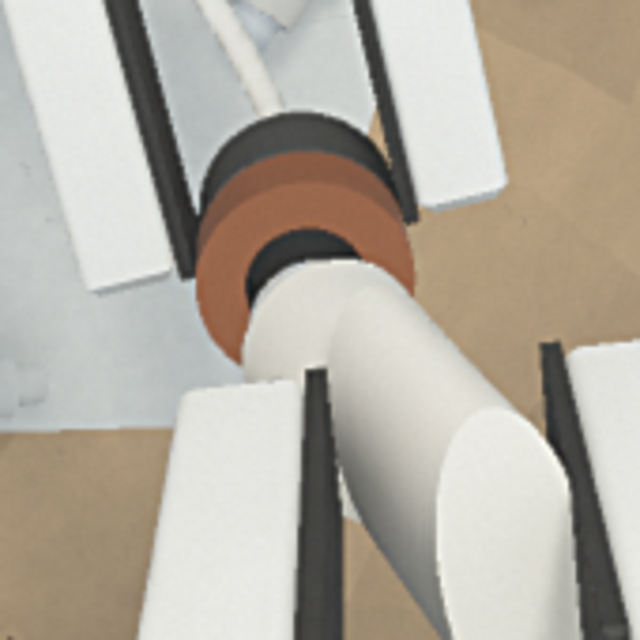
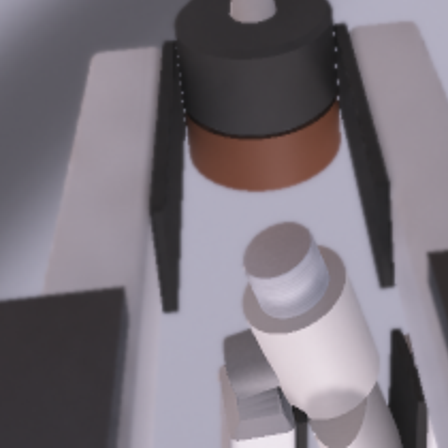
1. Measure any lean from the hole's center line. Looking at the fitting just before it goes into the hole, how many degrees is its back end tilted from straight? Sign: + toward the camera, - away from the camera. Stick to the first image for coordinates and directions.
+3°

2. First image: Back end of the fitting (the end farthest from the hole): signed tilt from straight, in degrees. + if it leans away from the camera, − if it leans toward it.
-3°

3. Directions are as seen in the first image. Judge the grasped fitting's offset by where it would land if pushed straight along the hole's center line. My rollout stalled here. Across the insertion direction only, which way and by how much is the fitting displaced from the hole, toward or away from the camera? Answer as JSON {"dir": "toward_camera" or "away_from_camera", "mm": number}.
{"dir": "toward_camera", "mm": 5}

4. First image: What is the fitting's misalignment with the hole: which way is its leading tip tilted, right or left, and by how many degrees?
Left, 15 degrees

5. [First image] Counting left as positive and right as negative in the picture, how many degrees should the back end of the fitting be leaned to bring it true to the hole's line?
15°

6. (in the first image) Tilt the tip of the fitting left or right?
Right
